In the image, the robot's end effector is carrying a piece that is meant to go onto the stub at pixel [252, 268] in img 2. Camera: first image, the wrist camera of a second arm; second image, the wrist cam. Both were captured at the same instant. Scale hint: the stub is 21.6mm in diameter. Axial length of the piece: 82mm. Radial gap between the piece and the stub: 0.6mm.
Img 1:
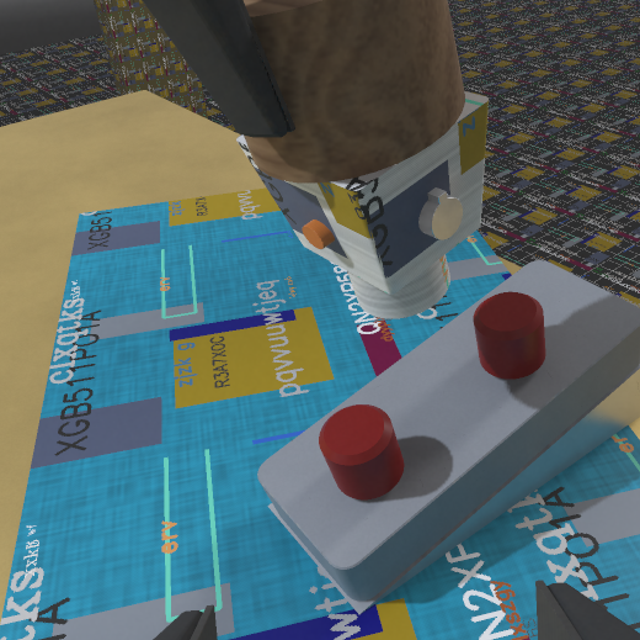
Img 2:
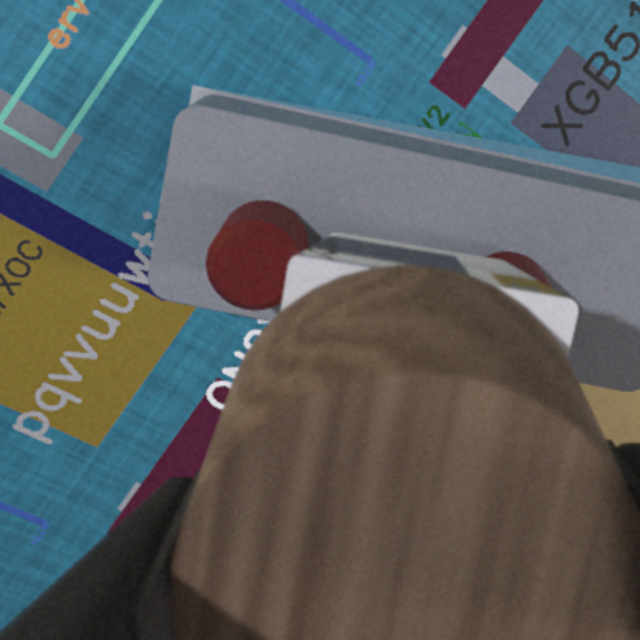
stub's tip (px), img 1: (353, 429)
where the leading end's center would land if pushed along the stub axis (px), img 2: (396, 267)
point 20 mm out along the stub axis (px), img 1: (335, 383)
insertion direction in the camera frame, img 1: [0.21, 0.67, 0.71]
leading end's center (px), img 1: (403, 286)
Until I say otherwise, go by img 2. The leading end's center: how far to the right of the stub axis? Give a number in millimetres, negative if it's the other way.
31.5
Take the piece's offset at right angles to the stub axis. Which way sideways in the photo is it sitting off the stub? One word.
right
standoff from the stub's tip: 27.5 mm
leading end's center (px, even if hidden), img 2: (399, 314)
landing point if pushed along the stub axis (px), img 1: (420, 355)
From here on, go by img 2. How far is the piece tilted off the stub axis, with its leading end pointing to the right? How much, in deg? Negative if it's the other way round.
1
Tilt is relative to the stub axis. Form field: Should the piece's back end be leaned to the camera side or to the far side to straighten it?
The back end should be leaned 2° to the far side.
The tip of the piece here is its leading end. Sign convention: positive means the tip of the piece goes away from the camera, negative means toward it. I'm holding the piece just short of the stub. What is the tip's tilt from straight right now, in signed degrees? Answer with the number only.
2
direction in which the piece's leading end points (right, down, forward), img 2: [-0.03, -0.19, 0.98]
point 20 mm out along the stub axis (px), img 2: (238, 301)
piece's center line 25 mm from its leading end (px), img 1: (381, 210)
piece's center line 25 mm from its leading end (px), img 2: (401, 366)
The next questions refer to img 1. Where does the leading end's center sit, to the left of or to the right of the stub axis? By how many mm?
right, 24.9 mm
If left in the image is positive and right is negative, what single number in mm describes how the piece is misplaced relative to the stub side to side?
-24.9 mm
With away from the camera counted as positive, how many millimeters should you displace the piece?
-20.2 mm
